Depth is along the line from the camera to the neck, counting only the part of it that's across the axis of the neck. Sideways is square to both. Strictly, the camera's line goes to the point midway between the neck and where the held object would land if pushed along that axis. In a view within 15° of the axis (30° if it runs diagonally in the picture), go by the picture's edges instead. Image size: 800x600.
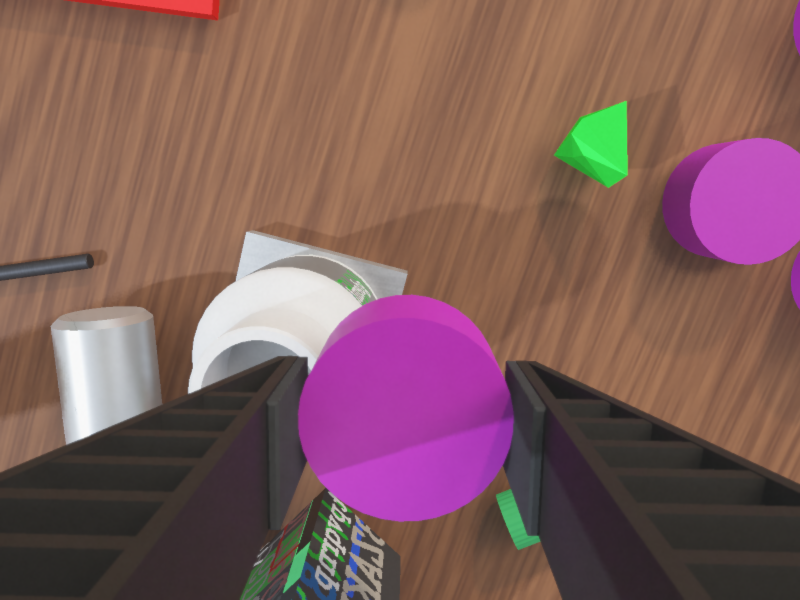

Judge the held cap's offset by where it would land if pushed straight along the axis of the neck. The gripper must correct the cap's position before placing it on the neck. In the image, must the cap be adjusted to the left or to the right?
To the left

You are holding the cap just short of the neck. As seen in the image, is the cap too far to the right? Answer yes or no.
Yes

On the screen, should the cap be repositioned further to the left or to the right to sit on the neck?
It should be repositioned further to the left.

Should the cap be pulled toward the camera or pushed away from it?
pushed
